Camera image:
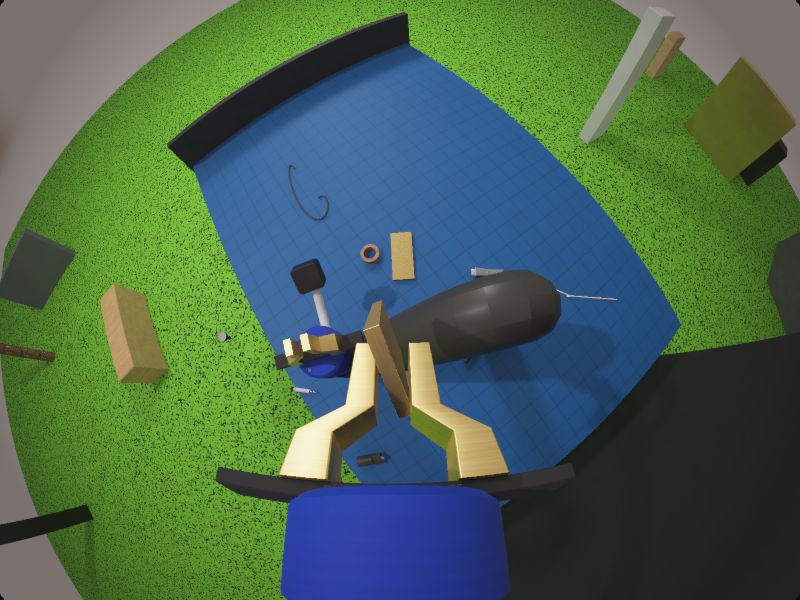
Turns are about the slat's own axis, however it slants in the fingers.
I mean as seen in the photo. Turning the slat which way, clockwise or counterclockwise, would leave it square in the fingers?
clockwise
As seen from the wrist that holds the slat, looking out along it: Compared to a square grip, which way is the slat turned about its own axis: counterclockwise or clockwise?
counterclockwise
